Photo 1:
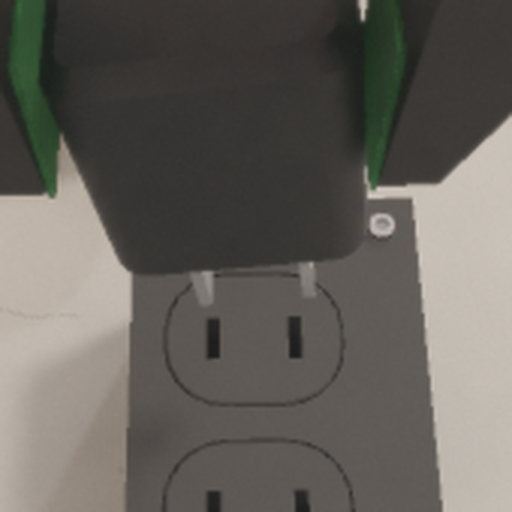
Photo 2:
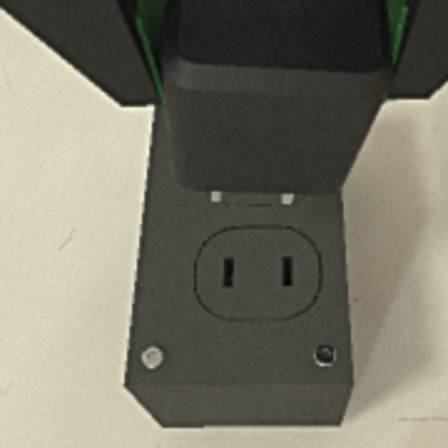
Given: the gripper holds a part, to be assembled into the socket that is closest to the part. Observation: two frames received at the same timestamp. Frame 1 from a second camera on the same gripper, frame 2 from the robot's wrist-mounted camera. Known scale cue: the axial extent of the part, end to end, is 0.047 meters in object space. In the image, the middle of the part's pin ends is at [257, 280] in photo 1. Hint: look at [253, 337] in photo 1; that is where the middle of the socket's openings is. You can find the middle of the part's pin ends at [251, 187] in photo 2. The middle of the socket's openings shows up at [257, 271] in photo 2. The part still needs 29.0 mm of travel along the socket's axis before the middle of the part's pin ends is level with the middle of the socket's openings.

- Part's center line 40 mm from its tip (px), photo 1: [206, 49]
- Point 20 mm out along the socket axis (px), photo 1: [256, 282]
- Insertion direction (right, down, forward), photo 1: [0.02, 0.38, 0.93]
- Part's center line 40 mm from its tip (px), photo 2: [274, 52]
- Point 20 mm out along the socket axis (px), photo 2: [252, 229]
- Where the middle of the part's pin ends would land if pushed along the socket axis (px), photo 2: [259, 254]
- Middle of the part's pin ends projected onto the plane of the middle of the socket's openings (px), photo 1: [253, 361]

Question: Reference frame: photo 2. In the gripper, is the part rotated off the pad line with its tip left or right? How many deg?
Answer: Left, 7°

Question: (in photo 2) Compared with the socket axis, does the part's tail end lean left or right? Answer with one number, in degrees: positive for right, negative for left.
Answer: 7

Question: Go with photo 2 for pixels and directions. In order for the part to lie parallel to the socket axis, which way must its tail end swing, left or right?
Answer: Left

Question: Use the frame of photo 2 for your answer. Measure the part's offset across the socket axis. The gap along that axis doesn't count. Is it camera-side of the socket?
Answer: No.

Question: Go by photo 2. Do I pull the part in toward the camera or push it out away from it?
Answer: Pull it in toward the camera, 3.9 mm.

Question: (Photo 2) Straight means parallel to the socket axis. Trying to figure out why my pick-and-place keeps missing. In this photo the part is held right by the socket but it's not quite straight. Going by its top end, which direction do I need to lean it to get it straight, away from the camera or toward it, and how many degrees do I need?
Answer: Away from the camera, 7°

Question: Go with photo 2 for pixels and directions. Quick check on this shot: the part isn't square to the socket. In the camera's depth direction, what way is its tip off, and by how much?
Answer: Away from the camera, 7°

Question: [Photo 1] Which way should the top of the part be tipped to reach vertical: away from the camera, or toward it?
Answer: toward

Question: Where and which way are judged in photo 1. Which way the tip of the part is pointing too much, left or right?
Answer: It points too much to the right.
